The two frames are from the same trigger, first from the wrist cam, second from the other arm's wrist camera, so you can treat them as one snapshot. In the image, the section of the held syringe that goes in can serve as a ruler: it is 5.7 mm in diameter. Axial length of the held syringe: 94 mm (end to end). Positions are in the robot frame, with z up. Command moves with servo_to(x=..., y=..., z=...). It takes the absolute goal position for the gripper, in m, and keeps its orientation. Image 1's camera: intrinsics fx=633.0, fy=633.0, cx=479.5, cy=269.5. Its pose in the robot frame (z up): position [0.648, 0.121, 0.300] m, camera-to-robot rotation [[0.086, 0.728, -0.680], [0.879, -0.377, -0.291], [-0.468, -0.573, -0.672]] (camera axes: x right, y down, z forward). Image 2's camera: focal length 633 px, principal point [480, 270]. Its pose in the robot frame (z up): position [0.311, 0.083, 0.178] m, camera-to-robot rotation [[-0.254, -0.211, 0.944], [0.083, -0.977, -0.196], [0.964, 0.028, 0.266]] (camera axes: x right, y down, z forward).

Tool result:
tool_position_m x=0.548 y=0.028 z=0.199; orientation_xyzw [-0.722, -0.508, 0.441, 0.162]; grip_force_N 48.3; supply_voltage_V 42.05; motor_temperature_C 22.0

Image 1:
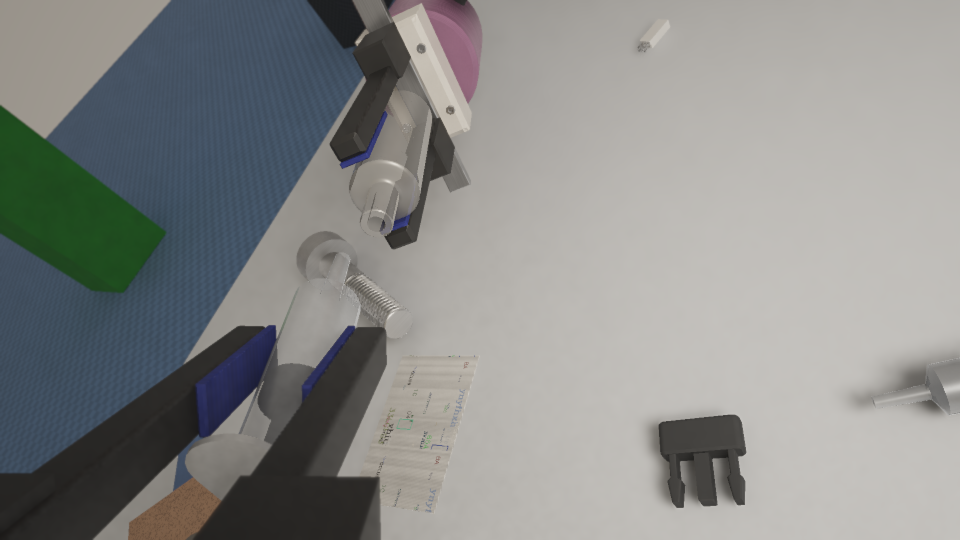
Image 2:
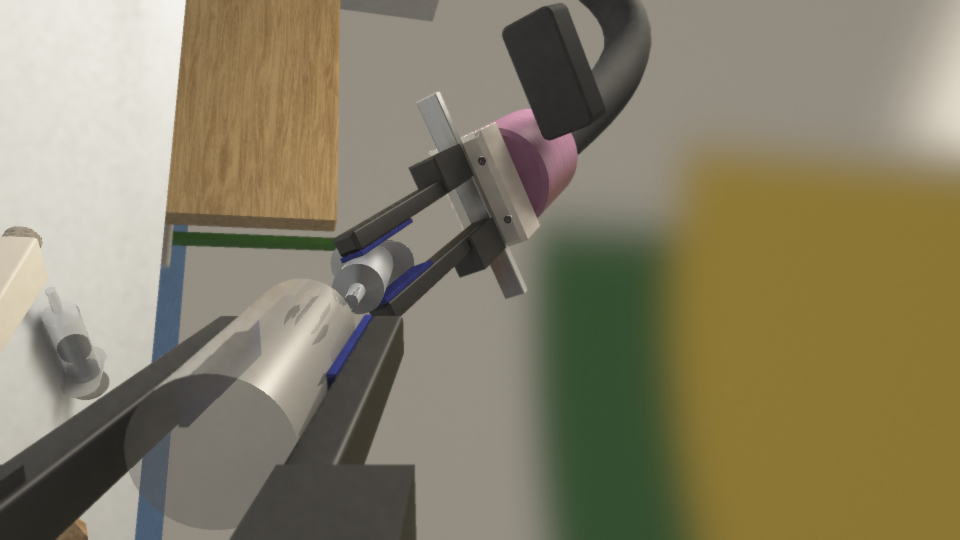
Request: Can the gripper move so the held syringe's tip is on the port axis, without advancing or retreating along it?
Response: servo_to(x=0.549, y=0.032, z=0.193)
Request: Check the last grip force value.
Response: 48.3 N
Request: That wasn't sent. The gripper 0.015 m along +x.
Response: servo_to(x=0.563, y=0.028, z=0.199)
